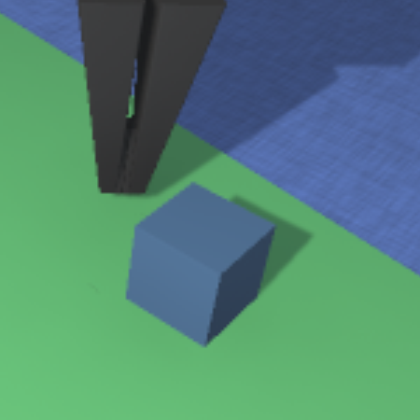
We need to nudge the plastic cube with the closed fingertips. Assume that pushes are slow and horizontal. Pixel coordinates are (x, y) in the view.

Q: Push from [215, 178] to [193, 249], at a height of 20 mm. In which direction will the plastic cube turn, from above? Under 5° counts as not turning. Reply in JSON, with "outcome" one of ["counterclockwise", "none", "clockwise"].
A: {"outcome": "counterclockwise"}
